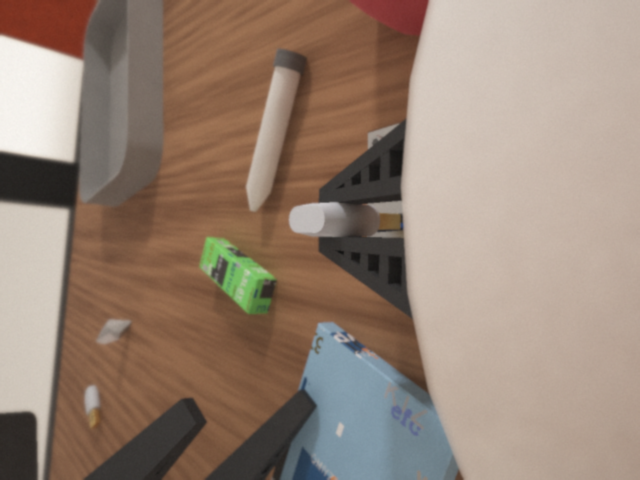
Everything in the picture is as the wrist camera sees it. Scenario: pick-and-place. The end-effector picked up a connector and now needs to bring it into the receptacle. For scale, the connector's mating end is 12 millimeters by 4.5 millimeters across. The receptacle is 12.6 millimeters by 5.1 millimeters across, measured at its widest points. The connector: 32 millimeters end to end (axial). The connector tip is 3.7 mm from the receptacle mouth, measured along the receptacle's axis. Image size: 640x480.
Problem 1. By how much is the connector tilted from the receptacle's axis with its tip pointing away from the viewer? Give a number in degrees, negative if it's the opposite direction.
4

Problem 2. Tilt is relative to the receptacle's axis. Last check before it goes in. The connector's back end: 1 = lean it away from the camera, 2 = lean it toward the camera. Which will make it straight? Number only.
1

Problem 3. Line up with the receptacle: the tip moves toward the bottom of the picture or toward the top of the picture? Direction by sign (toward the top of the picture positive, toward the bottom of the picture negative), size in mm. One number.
0.1

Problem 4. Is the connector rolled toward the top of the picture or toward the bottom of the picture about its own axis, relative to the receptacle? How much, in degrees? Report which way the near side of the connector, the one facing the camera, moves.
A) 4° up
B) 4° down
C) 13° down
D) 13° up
B

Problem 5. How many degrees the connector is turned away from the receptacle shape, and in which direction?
4° clockwise

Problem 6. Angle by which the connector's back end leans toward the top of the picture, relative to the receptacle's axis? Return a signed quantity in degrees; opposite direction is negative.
-4

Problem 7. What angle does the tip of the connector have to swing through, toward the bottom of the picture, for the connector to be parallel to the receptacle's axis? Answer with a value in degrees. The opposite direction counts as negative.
4

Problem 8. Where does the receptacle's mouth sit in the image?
(392, 222)

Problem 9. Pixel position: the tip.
(384, 221)

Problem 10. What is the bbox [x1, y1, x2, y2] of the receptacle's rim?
[376, 212, 409, 232]

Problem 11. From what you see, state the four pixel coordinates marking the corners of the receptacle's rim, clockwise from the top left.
(376, 216), (409, 212), (409, 229), (376, 232)

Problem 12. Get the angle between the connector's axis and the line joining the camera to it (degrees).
37°

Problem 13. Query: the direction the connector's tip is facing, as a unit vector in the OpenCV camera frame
[0.71, -0.01, 0.71]

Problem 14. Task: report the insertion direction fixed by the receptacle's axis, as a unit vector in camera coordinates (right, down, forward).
[0.75, 0.08, 0.66]

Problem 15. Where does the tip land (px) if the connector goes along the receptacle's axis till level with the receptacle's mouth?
(392, 223)
